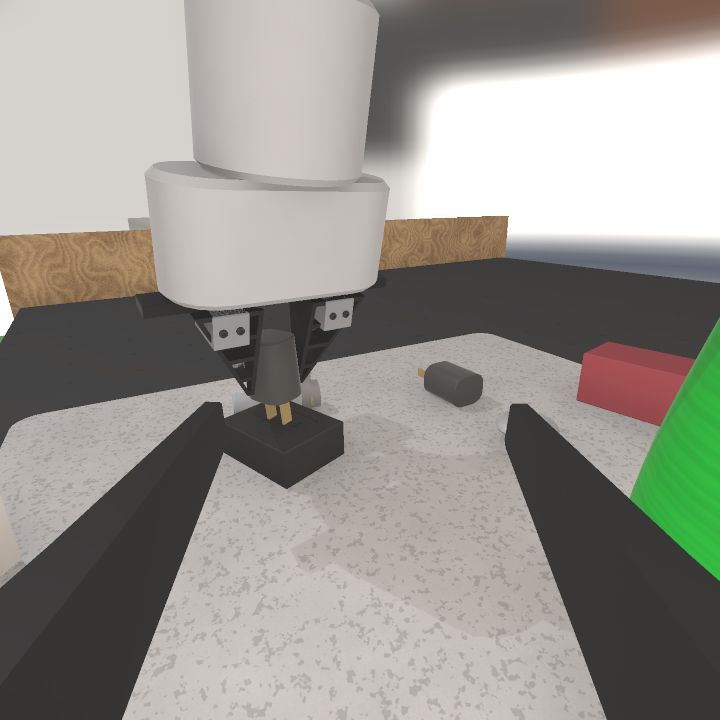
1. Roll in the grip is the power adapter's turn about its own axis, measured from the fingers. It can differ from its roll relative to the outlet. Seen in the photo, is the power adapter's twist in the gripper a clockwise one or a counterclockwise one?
It's a counterclockwise twist.

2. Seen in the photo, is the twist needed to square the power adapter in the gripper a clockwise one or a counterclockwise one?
It's a clockwise twist.

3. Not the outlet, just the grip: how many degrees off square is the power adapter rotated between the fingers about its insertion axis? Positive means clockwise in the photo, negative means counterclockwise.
-18.4°

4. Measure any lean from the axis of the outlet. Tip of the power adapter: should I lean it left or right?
Left.

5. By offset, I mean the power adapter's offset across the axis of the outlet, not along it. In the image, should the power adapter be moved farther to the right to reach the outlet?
Yes
